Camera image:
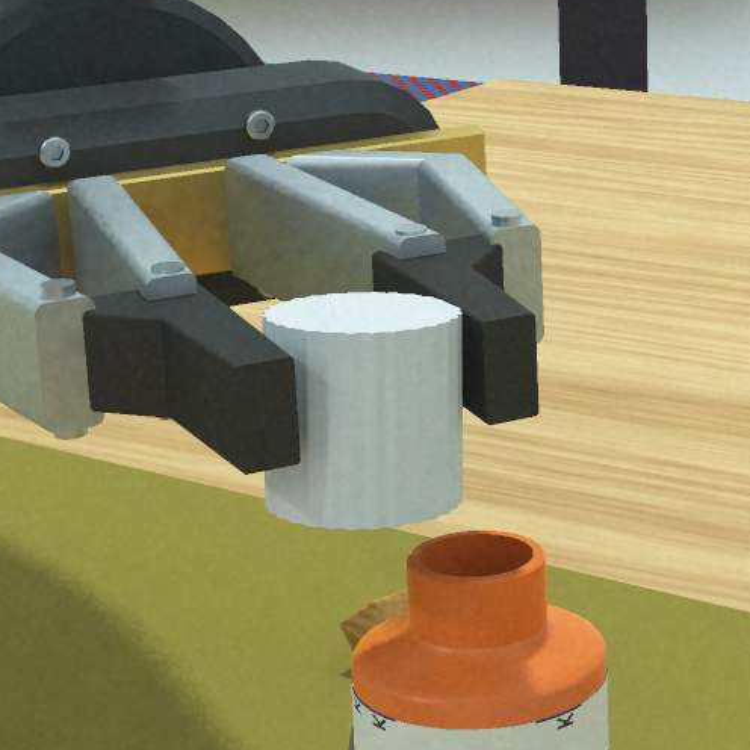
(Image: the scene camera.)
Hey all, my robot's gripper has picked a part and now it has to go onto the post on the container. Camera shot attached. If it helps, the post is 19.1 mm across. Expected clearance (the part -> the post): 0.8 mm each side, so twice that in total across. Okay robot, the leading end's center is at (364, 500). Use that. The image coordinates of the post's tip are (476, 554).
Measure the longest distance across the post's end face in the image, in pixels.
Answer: 139
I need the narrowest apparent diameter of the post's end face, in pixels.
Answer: 52
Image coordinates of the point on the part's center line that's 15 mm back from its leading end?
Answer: (363, 389)
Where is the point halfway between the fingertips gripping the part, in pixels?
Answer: (392, 392)
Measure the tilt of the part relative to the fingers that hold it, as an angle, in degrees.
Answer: 86
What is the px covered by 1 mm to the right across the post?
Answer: 7.3
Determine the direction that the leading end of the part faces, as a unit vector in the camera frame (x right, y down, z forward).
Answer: [-0.01, 0.99, 0.15]
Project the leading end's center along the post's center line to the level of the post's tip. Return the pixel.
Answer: (367, 579)
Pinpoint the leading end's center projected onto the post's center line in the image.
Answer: (473, 478)
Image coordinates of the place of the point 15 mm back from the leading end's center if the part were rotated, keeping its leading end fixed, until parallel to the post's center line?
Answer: (359, 391)
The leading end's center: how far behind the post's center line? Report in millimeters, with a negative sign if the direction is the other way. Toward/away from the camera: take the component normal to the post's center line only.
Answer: -6.5
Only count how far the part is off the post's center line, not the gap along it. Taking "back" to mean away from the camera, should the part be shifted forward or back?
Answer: back
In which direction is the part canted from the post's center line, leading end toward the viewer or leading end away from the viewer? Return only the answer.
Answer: toward
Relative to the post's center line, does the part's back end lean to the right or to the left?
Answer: right
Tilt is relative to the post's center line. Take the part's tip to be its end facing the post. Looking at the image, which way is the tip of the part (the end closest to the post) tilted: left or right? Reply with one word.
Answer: left
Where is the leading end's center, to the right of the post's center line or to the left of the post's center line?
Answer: left
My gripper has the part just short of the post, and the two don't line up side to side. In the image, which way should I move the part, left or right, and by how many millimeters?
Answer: Right, 14.7 mm
